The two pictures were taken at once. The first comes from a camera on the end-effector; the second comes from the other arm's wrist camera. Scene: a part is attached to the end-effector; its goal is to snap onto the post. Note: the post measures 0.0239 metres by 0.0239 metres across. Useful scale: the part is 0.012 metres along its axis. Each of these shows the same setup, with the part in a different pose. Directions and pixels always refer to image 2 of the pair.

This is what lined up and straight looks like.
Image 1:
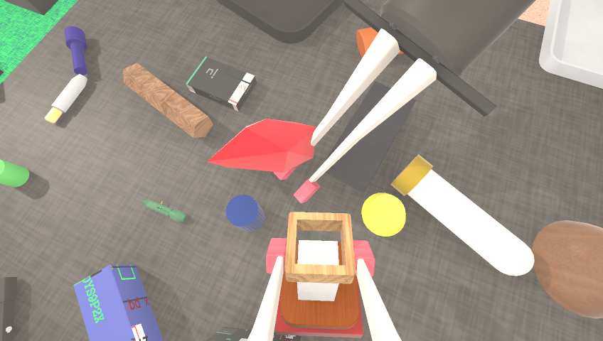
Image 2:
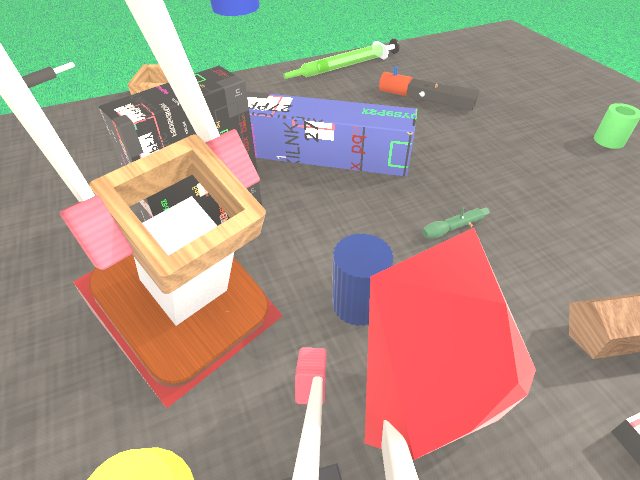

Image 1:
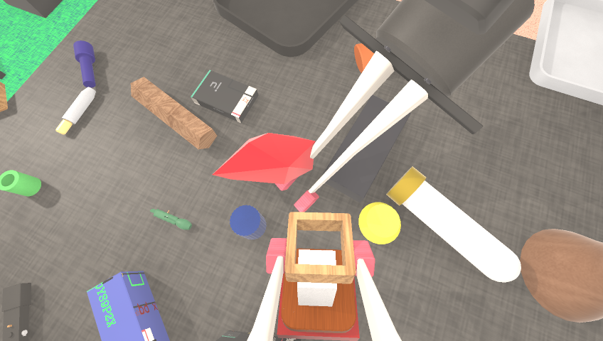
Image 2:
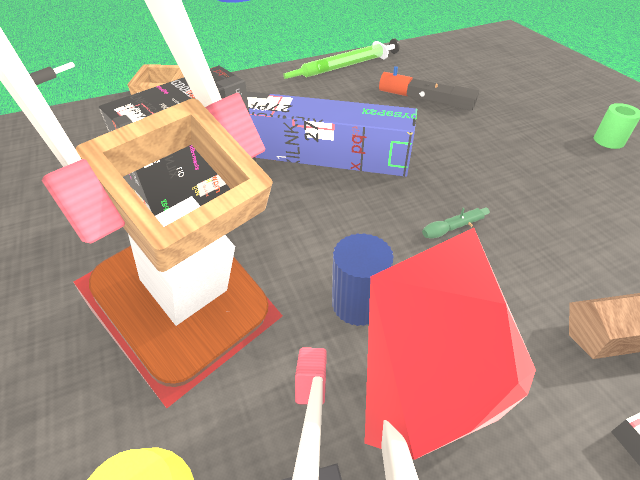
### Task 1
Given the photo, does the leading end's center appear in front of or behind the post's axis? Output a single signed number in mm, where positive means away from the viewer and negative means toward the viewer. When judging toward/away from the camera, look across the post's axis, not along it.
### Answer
0.2
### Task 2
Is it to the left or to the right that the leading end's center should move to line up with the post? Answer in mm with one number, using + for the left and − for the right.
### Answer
-0.4
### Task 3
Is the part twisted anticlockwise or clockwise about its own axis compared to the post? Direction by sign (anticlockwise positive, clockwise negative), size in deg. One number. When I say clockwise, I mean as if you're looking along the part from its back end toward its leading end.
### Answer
0
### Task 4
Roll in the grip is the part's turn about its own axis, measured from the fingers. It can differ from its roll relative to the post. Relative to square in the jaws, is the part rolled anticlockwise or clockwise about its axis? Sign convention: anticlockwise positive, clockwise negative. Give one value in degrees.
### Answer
0
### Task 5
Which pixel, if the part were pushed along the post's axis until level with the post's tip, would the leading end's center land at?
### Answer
[181, 238]

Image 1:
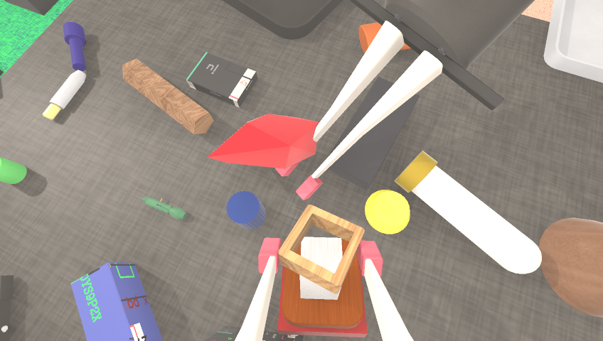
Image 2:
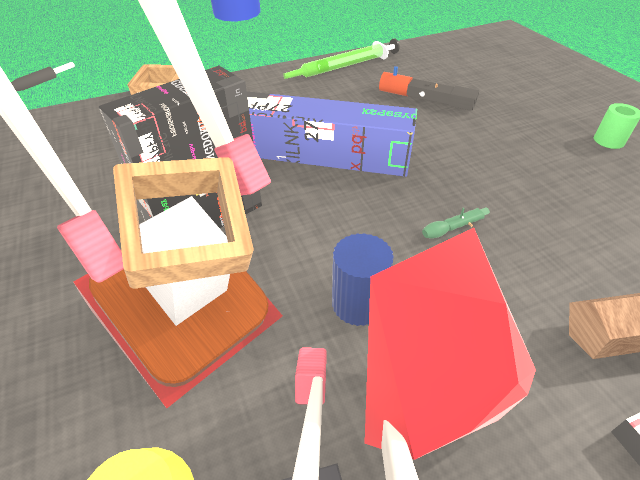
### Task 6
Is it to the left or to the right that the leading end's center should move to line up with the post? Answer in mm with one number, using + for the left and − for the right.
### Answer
0.4
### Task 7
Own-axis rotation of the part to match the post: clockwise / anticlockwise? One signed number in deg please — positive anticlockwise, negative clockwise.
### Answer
27
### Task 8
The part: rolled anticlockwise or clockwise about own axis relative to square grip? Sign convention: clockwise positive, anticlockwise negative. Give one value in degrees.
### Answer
27
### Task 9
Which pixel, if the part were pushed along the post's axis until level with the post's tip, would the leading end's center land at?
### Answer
[183, 239]

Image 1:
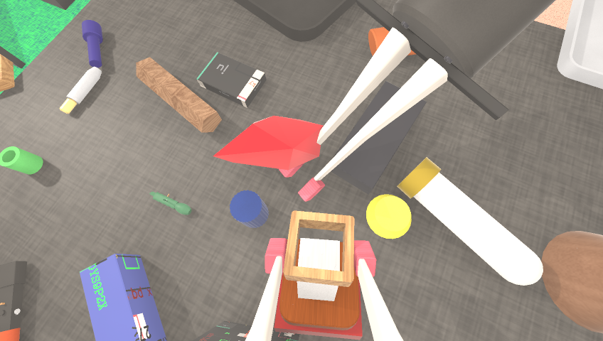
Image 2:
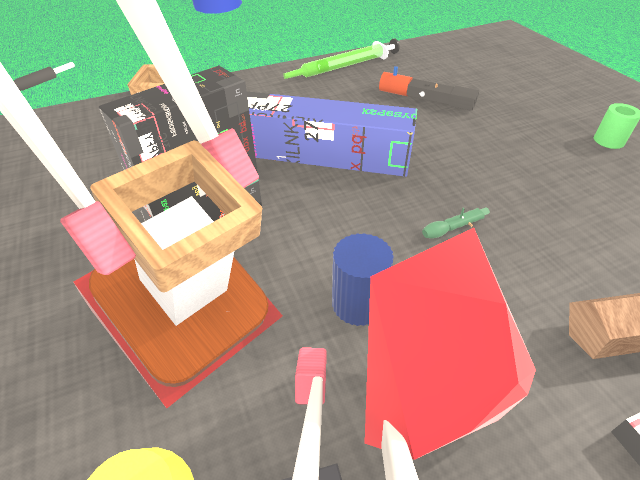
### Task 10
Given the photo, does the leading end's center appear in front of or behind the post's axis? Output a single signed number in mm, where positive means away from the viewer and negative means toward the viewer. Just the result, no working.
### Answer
-0.1
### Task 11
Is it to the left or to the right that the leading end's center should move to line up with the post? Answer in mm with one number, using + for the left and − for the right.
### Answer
0.1
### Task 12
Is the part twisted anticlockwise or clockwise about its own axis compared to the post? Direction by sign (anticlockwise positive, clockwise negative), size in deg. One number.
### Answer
-2
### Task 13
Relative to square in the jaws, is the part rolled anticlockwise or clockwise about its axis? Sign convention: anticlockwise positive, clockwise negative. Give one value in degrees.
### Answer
-5
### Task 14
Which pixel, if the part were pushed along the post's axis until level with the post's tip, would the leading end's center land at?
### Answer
[182, 239]
